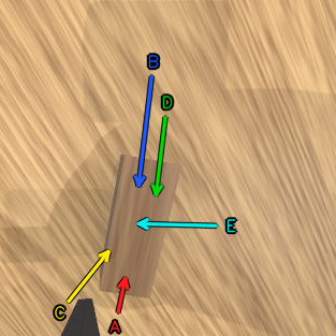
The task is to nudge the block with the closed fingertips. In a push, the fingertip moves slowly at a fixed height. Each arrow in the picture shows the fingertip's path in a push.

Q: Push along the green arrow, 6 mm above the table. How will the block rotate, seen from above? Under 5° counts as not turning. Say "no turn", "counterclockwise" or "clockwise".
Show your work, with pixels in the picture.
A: The push goes from (165, 117) to (156, 194).
In the picture, it goes mostly down.
The center of mass is at (134, 224).
The push's line passes right of the center of mass.
Pushing down, right of the center of mass, turns it clockwise.
Answer: clockwise
